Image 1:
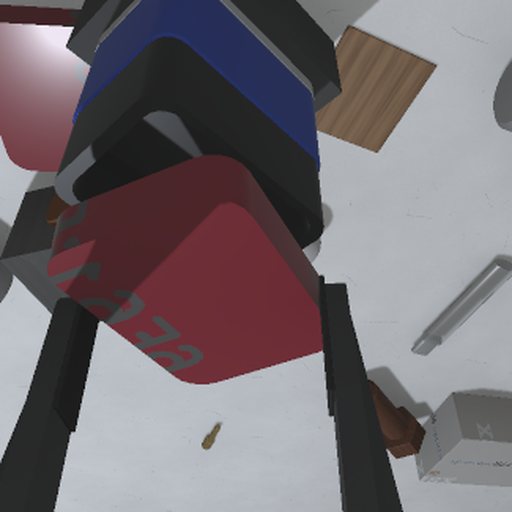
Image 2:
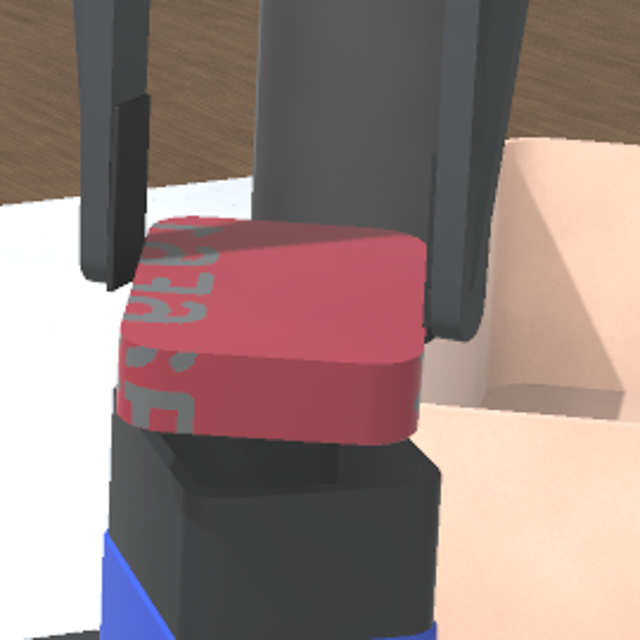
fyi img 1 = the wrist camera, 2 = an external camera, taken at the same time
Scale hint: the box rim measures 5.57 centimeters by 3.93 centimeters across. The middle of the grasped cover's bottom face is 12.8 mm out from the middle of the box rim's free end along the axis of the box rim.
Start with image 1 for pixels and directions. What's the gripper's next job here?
Swing the grasped cover's rear end 3° to the left and 2° nearer to the camera, pivoting on its leading end. Twist it 19° anticlockwise, as seen from its rear end. Shift the grasped cover 4 mm to the left and 5 mm nearer to the camera. Then push it straight on.

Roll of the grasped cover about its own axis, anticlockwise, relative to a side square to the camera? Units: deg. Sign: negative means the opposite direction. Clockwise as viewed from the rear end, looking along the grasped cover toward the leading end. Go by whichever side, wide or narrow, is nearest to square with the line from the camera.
30

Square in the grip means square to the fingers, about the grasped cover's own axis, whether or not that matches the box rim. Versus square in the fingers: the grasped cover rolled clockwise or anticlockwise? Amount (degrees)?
21° anticlockwise

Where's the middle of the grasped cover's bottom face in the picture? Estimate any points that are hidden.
[208, 266]

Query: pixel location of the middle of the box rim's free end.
[196, 210]

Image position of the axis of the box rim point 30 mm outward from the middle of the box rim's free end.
[186, 310]

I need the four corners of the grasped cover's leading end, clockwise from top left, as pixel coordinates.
[39, 217], [231, 142], [338, 304], [192, 349]

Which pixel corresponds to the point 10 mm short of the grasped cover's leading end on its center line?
[207, 301]

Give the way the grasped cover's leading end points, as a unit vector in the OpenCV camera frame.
[-0.11, -0.78, 0.62]

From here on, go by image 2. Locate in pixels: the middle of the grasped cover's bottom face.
[275, 363]

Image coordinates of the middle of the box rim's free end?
[272, 430]

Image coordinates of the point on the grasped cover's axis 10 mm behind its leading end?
[279, 300]

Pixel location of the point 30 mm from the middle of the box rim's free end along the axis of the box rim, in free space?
[281, 241]

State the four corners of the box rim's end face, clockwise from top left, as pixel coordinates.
[105, 381], [342, 368], [452, 482], [192, 501]

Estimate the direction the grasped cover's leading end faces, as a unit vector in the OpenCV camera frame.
[-0.09, 0.96, 0.26]

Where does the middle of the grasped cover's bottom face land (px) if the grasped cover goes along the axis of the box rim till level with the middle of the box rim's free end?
[272, 444]

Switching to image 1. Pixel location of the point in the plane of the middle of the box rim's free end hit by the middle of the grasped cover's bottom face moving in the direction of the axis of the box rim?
[211, 227]
